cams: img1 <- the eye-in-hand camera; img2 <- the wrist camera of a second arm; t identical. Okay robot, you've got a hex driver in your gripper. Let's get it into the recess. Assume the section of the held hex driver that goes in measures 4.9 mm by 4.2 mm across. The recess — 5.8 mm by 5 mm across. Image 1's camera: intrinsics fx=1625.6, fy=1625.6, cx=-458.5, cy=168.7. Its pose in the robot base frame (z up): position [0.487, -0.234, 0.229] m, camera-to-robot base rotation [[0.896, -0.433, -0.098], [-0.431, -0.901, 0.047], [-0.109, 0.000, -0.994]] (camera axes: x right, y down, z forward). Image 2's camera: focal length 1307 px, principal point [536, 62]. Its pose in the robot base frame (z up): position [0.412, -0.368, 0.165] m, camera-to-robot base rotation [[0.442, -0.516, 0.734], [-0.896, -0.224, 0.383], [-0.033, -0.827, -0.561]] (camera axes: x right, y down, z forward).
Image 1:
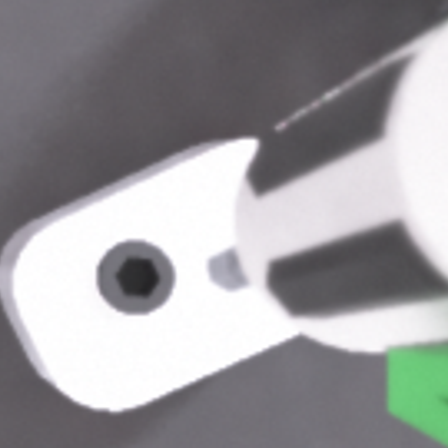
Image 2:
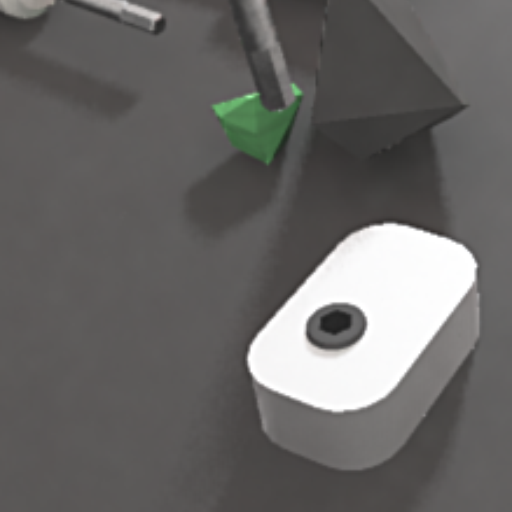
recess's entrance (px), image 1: [137, 277]
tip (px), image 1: [227, 270]
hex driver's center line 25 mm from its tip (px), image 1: [299, 246]
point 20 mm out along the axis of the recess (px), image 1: [182, 289]
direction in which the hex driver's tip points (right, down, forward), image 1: [0.16, 0.14, 0.98]
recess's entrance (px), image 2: [335, 322]
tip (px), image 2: [279, 104]
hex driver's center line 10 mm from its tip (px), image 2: [260, 43]
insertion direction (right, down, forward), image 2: [0.03, 0.83, 0.56]
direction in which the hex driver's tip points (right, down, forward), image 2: [0.16, 0.86, 0.49]
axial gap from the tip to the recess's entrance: 41.8 mm
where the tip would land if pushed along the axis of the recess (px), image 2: [316, 314]
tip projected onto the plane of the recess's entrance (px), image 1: [126, 249]
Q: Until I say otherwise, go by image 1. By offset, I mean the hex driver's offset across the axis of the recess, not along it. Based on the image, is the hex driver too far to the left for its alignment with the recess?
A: Yes
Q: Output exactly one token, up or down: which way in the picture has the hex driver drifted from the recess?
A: up
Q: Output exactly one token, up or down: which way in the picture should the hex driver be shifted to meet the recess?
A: down
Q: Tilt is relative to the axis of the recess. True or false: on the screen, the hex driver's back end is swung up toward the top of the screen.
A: True
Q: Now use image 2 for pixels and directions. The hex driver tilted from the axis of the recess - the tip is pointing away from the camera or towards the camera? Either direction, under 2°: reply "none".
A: towards
